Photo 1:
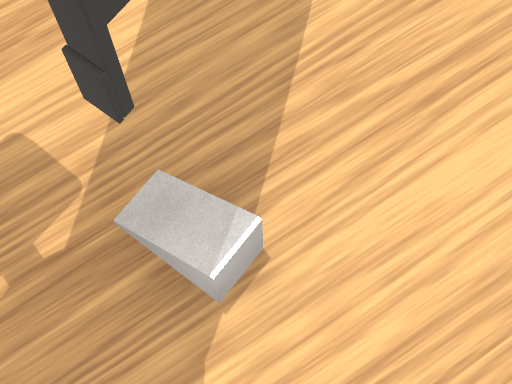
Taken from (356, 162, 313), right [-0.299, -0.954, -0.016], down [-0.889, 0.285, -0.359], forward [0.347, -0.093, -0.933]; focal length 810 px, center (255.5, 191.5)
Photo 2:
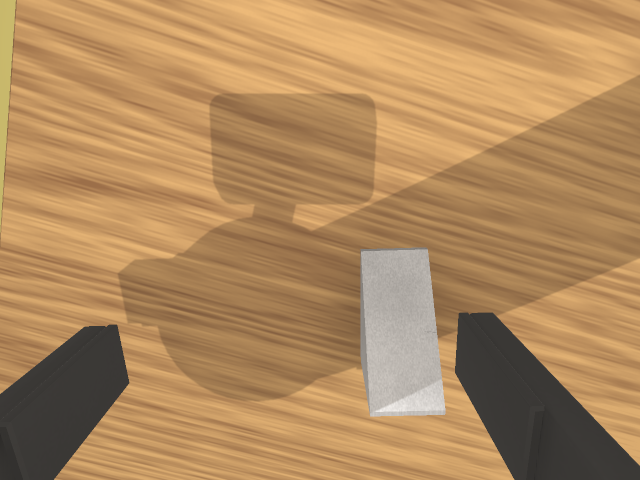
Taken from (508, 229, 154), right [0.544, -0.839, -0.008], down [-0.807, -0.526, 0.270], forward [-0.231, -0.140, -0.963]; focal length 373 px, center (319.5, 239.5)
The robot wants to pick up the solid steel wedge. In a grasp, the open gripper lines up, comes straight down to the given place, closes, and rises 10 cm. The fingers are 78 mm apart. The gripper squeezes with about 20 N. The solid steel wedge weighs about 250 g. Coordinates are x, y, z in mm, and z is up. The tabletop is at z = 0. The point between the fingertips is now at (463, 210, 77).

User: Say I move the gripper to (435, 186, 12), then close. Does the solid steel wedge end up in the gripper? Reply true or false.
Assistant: false
